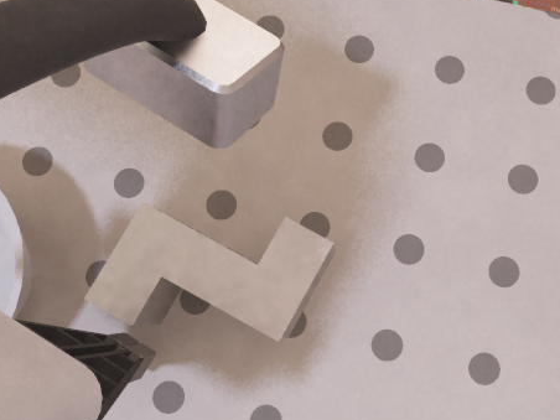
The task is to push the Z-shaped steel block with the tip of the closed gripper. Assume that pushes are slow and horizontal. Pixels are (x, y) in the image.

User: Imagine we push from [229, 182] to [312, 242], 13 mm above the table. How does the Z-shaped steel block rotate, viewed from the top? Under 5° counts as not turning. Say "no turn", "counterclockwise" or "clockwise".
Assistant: clockwise
